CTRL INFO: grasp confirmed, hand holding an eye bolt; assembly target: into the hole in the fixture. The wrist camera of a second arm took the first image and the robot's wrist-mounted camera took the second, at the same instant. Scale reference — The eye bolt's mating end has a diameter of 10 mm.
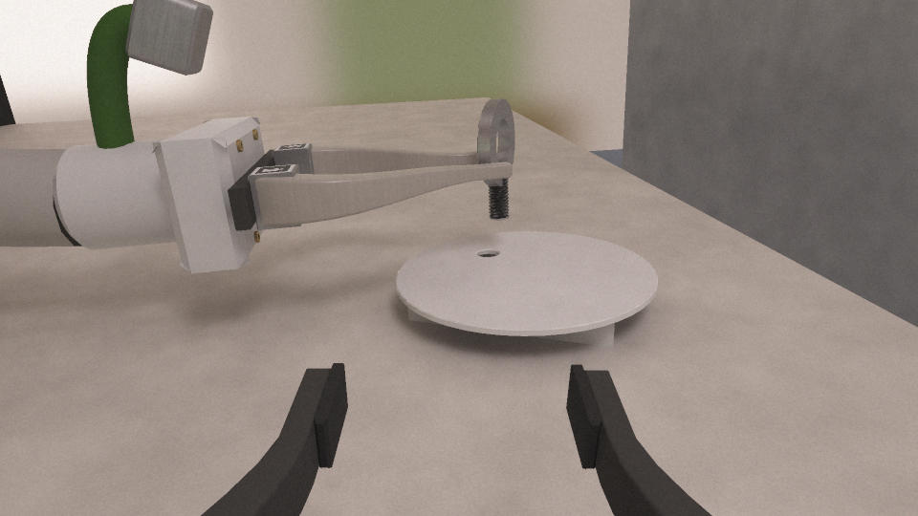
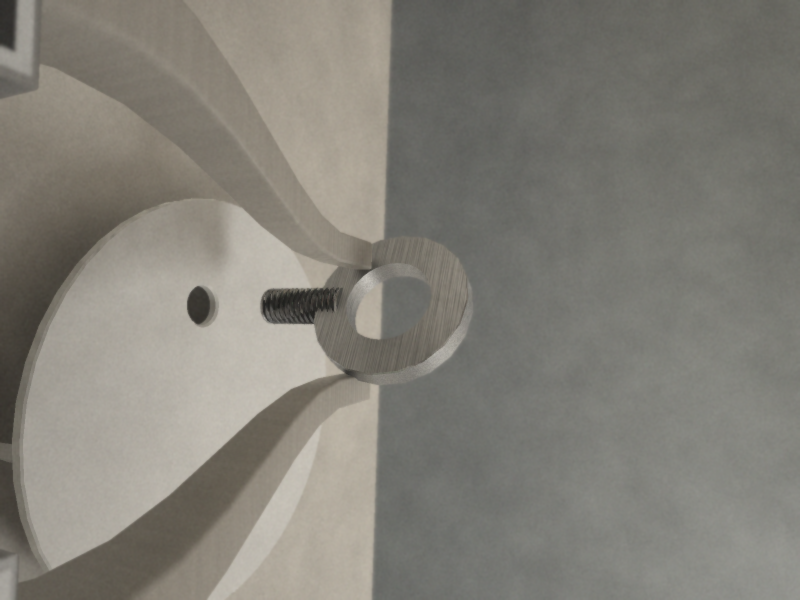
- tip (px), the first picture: (499, 217)
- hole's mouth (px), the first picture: (488, 252)
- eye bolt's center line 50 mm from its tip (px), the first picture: (496, 113)
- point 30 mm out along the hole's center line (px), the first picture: (486, 194)
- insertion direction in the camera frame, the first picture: [0.05, 0.94, 0.34]
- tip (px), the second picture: (270, 306)
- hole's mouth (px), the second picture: (203, 305)
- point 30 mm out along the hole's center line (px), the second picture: (295, 304)
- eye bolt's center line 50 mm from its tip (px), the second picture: (444, 305)
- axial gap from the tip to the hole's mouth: 17.8 mm
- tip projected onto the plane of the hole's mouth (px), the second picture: (218, 306)
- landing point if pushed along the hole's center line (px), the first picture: (499, 251)

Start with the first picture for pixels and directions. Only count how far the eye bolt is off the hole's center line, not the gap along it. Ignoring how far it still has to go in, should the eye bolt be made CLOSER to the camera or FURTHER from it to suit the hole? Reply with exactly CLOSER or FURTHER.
CLOSER

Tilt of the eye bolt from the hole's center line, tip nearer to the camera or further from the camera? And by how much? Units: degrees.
0 degrees
